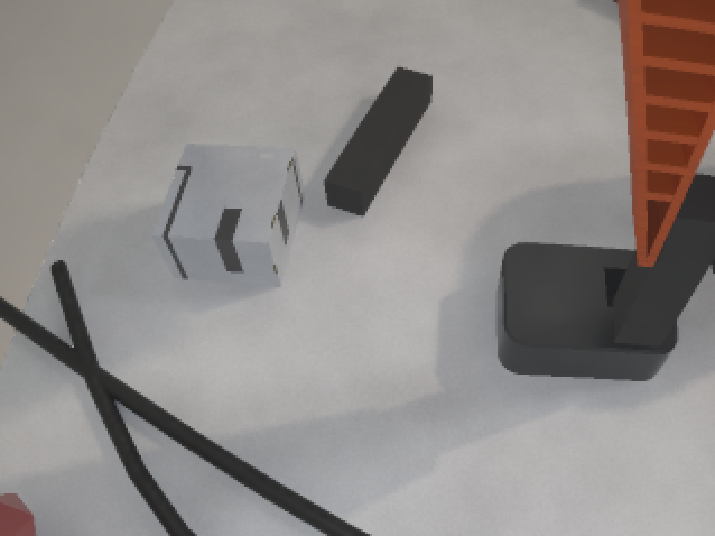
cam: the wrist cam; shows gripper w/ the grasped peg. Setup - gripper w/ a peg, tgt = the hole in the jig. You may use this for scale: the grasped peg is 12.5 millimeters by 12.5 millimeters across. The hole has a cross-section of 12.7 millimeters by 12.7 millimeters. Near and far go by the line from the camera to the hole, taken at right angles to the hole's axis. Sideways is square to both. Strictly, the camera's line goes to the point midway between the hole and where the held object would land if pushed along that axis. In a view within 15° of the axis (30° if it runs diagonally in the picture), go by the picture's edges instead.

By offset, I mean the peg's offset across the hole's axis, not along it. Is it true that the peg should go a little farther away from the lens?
Yes
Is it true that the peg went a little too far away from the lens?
No
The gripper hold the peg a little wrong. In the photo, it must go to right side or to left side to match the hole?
Left side
